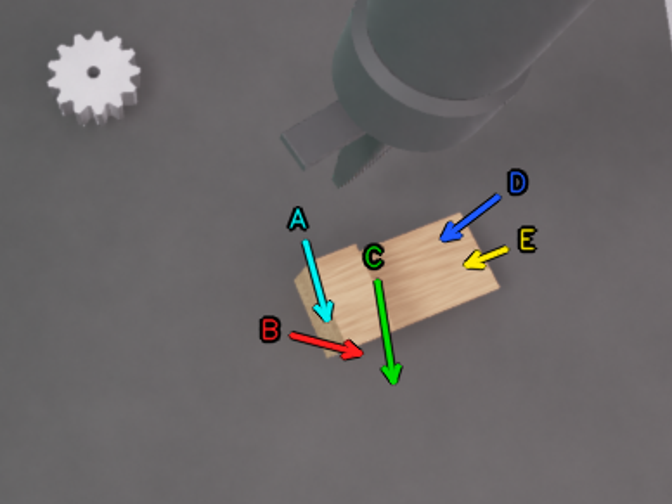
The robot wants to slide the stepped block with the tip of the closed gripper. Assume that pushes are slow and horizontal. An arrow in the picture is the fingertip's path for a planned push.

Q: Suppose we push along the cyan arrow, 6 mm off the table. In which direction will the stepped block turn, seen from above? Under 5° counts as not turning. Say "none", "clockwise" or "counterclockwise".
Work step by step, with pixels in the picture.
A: The push goes from [305, 242] to [326, 318].
In the picture, it goes mostly down.
The center of mass is at [378, 289]. Projected to the push's height, it's at [373, 292].
The push's line passes left of the center of mass.
Pushing down, left of the center of mass, turns it counterclockwise.
Answer: counterclockwise
